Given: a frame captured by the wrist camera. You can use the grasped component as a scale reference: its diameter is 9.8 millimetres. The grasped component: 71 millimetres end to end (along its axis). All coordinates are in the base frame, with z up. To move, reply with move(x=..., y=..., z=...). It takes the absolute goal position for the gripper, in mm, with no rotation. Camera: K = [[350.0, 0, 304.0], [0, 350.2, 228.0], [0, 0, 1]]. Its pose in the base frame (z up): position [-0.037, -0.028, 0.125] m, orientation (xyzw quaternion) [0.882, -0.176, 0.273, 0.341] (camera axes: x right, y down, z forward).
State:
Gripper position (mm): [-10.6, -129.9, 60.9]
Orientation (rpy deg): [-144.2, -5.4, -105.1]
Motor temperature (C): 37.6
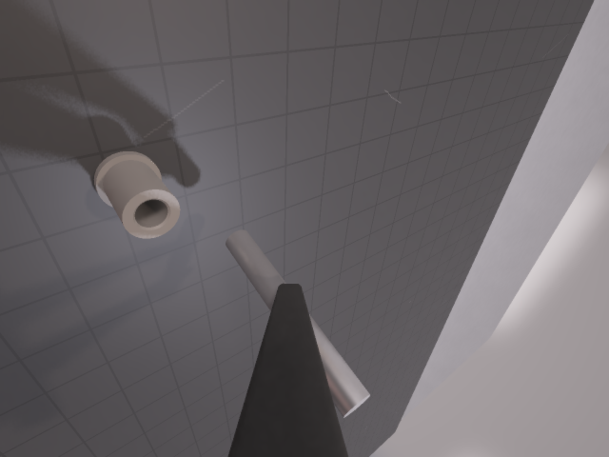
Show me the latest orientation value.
[-144.2, -5.4, -105.1]
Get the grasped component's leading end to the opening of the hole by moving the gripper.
move(x=-32.5, y=-103.8, z=58.9)
